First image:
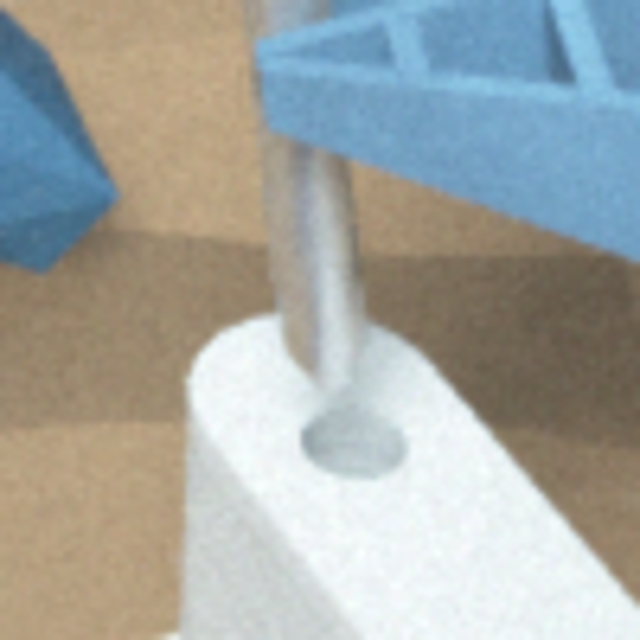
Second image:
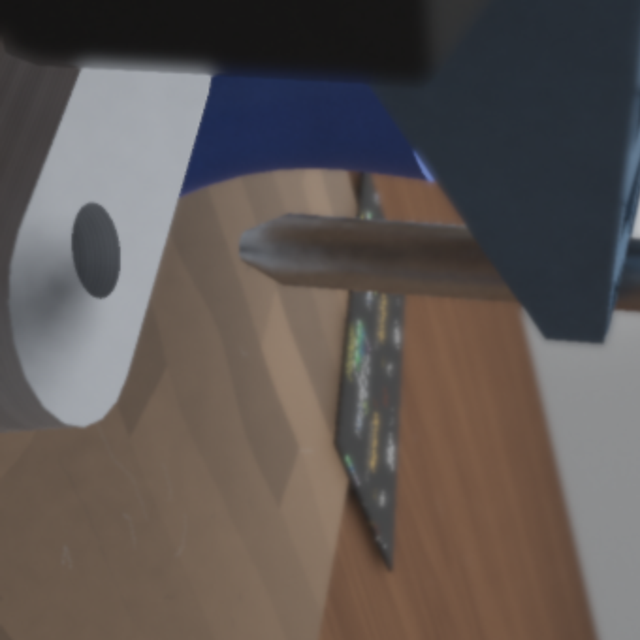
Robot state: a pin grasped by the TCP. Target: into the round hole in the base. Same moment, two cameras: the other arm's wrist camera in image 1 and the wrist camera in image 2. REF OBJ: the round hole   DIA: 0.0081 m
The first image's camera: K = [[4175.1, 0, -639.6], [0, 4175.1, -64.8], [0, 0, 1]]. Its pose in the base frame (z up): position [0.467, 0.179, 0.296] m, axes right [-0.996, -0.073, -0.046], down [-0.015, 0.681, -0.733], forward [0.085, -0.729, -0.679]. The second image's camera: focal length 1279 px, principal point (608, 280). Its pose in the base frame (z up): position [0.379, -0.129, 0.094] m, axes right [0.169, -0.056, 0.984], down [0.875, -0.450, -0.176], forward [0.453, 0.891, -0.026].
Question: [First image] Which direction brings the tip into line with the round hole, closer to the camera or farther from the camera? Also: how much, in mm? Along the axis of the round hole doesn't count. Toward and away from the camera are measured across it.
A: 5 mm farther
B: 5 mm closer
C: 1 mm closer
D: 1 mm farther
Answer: A
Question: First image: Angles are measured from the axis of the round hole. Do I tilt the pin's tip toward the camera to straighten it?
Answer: No.
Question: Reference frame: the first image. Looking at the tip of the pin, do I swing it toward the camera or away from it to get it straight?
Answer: Away
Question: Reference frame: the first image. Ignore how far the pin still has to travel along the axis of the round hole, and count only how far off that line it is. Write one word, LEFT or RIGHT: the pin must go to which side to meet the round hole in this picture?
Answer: RIGHT
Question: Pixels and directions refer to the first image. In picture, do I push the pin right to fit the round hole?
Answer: Yes
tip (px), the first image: (329, 380)
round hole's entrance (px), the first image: (353, 443)
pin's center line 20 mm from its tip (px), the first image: (304, 157)
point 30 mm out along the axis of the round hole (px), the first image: (375, 136)
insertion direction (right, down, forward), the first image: [0.09, 0.80, 0.59]
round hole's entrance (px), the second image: (97, 250)
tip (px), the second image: (245, 246)
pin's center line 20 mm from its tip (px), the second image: (471, 263)
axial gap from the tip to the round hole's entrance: 11 mm
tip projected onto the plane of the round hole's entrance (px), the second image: (127, 256)
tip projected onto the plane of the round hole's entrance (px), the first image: (322, 485)
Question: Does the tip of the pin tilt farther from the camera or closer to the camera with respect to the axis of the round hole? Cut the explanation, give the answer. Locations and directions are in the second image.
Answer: farther
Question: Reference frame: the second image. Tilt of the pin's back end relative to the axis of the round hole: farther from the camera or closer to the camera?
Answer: closer
